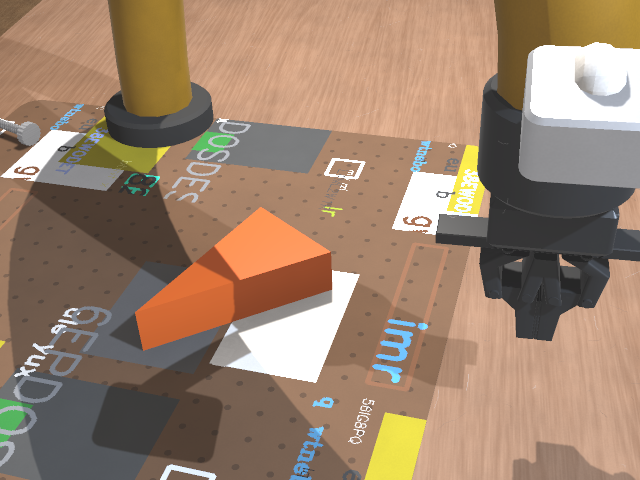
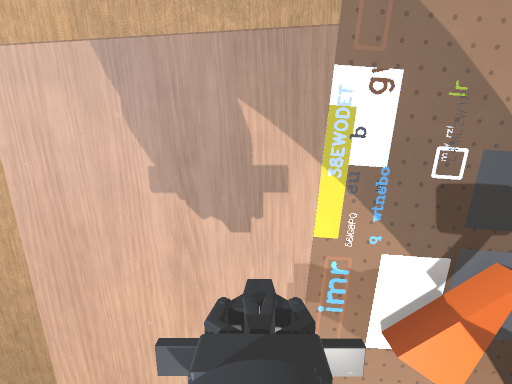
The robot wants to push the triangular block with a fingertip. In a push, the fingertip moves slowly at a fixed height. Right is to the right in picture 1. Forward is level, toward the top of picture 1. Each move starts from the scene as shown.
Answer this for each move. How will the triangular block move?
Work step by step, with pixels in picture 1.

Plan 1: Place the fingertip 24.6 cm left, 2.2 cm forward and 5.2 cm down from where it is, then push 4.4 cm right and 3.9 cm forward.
Center of mass: [247, 273]
Path: [70, 383] to [160, 334]
The line of the push goes through the center of mass.
That leaves almost no lever to turn it.
Answer: It slides along with almost no turn.

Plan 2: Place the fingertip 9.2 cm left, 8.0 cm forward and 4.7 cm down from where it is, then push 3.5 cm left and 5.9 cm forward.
Center of mass: [247, 273]
Path: [345, 300] to [290, 244]
Looking along the push, its line passes 4.0 cm right of the center of mass.
Pushing on the right turns it counterclockwise.
Answer: It slides, and turns counterclockwise by about 50° (seen from above).

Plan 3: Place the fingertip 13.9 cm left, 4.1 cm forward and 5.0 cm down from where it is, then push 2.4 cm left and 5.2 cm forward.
Center of mass: [247, 273]
Path: [265, 350] to [230, 293]
Looking along the push, its line passes 1.4 cm left of the center of mass.
Pushing on the left turns it clockwise.
Answer: It slides, and turns clockwise by about 30° (seen from above).

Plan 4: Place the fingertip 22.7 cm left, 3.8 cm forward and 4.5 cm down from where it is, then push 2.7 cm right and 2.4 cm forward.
Center of mass: [247, 273]
Path: [108, 352] to [162, 322]
The line of the push goes through the center of mass.
That leaves almost no lever to turn it.
Answer: It slides along with almost no turn.
